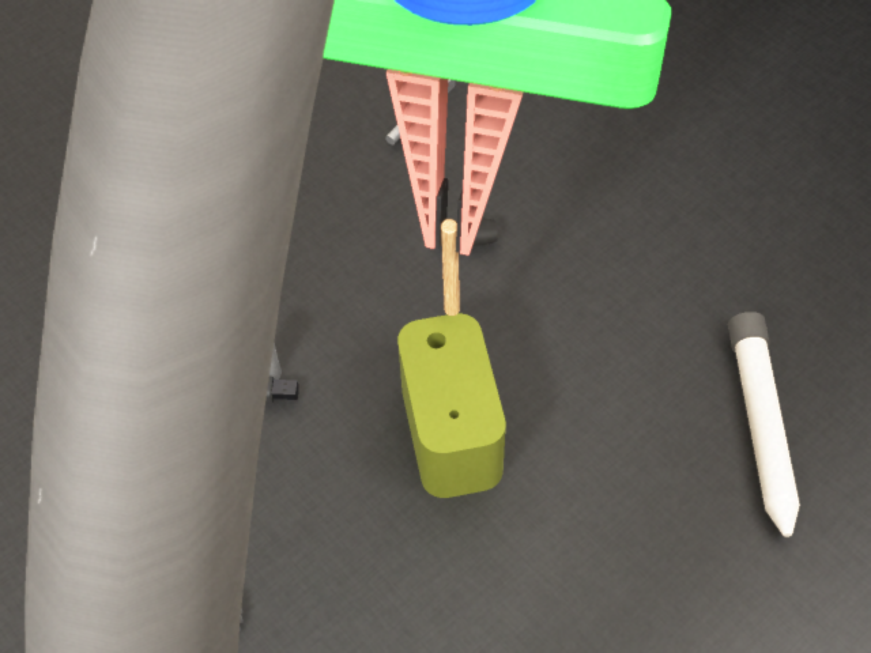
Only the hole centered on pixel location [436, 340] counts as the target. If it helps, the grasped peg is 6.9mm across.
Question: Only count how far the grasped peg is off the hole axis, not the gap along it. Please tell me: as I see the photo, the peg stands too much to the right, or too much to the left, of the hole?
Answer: Too much to the right
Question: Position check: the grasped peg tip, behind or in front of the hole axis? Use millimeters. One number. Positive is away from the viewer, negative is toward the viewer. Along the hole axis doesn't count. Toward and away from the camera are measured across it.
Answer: +12
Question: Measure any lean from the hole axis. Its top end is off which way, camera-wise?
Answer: Toward the camera.
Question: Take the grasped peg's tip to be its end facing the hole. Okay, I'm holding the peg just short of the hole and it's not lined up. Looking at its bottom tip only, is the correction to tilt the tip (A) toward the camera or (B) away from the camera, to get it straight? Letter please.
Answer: A
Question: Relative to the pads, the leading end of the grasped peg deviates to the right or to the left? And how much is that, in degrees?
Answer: Left, 1 degree
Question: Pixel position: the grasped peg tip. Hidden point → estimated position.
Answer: (452, 309)
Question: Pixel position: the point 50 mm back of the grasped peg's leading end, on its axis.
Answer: (450, 253)
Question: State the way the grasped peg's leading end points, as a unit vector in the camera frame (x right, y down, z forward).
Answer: [0.03, 0.47, 0.88]
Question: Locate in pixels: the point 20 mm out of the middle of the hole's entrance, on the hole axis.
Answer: (435, 316)
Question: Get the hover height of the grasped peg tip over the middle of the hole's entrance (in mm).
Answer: 7 mm
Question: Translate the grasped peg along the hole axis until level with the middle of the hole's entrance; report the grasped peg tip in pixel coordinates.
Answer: (452, 317)
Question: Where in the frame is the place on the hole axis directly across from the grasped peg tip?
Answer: (436, 332)
